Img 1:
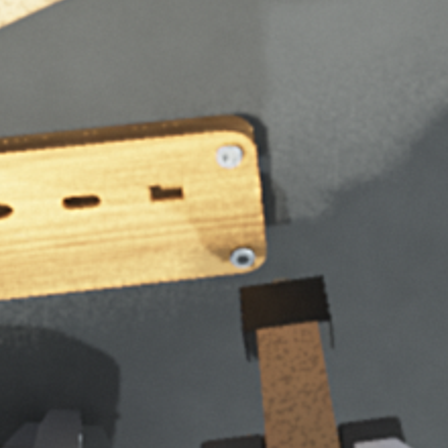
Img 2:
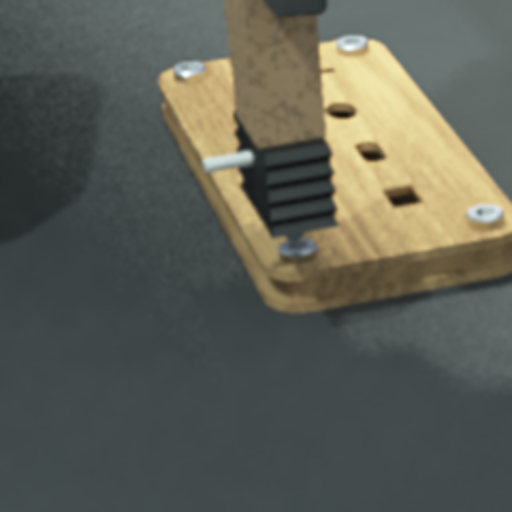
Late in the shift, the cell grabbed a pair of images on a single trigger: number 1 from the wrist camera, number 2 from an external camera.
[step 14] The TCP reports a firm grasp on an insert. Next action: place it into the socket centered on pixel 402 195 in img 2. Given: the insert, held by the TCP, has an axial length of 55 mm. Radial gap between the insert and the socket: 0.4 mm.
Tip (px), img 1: (281, 280)
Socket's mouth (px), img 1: (166, 193)
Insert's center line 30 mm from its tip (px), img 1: (296, 396)
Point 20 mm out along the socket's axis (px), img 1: (160, 259)
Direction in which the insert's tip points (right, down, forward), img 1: [-0.10, -0.50, 0.86]
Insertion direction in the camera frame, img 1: [-0.08, -0.50, 0.86]
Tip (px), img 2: (291, 237)
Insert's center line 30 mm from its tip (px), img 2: (273, 39)
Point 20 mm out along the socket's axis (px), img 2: (393, 72)
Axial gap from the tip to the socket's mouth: 6.9 mm
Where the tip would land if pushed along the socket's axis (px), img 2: (296, 281)
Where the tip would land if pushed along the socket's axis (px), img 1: (278, 258)

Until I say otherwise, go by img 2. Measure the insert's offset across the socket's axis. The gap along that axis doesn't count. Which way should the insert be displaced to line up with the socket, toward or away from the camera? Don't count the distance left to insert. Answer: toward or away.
away

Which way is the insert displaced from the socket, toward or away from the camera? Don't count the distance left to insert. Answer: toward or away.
toward

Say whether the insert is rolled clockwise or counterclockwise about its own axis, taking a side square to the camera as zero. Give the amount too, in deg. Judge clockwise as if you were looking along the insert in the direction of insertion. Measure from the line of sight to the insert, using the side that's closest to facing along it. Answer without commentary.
Counterclockwise, 13 deg

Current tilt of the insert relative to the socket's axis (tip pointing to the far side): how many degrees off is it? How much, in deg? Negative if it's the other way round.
1

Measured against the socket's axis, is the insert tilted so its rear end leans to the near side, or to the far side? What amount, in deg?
Near side, 1 deg

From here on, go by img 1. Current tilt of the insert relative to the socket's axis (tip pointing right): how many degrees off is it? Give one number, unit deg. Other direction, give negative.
-1

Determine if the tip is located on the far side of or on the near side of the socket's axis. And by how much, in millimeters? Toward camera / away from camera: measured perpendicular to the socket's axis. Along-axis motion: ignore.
Far side, 19.9 mm
